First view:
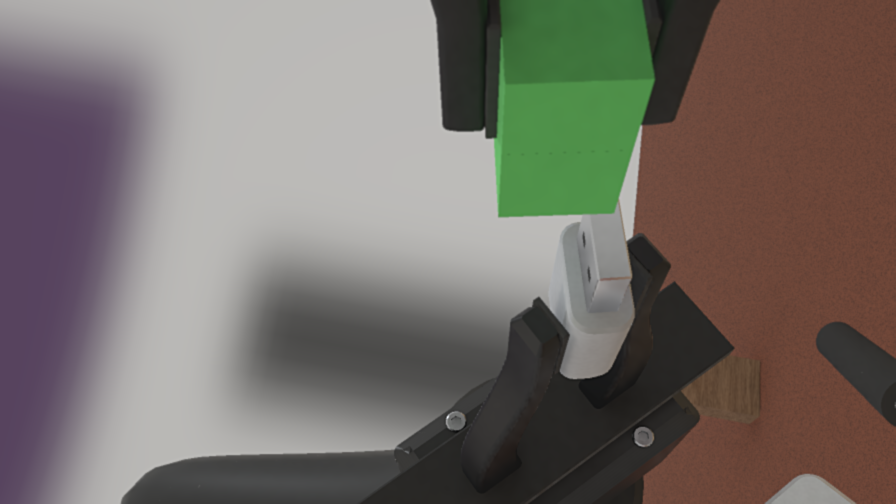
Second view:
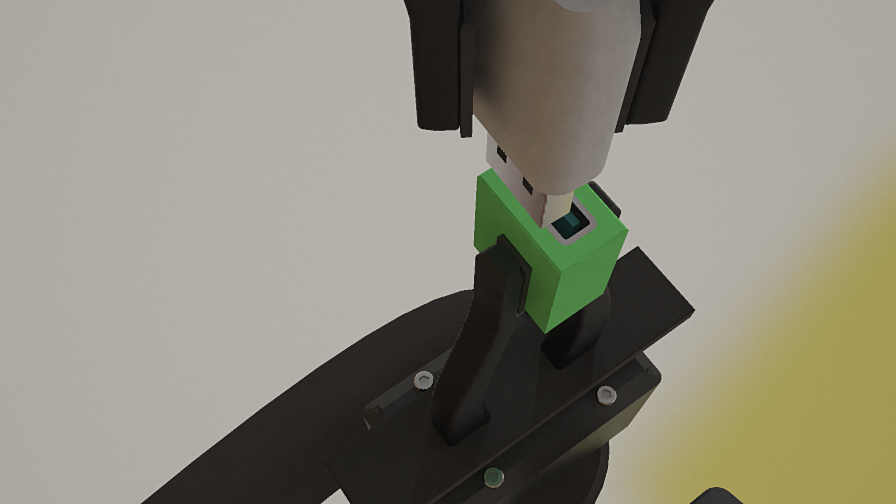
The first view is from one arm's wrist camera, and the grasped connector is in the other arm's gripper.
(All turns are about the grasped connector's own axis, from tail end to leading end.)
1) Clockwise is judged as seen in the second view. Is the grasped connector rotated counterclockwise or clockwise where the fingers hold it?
Counterclockwise
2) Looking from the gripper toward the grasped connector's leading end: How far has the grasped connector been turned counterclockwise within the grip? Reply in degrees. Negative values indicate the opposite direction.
31
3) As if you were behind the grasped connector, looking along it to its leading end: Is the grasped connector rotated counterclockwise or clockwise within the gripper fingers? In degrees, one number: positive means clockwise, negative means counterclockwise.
-31
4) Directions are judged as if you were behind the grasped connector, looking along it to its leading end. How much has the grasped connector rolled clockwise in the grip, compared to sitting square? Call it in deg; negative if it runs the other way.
-31
